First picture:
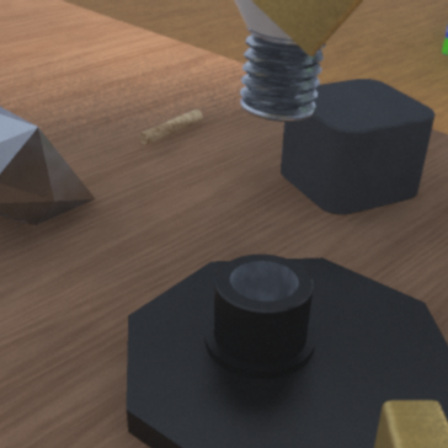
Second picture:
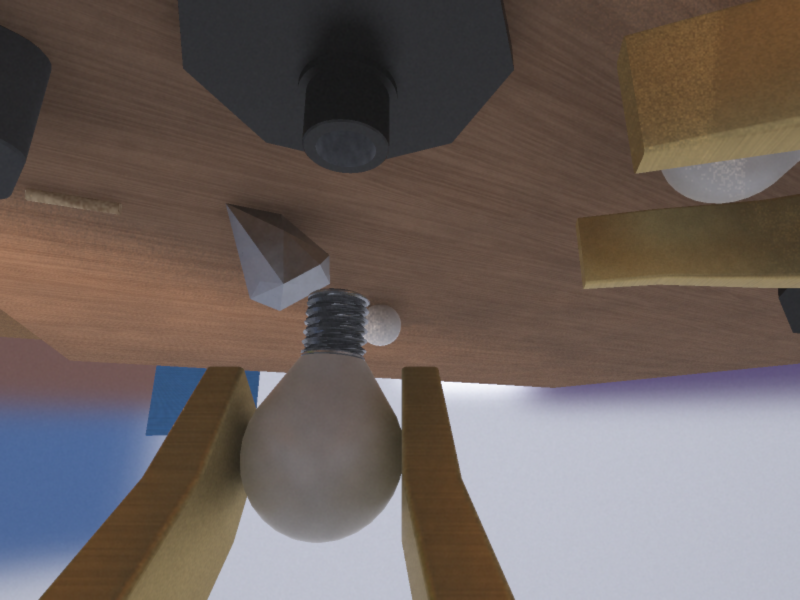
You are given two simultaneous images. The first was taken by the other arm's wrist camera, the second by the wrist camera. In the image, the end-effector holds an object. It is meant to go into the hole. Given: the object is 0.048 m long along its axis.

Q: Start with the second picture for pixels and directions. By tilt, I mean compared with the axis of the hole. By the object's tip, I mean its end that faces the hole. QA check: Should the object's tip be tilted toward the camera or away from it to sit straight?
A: The tip should be tilted 2.4° toward the camera.

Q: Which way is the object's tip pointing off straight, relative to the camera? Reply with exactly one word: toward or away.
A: away

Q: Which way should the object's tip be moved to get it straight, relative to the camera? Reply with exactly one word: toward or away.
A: toward

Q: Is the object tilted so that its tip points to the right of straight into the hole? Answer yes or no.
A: yes

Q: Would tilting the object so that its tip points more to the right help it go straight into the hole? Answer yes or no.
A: no
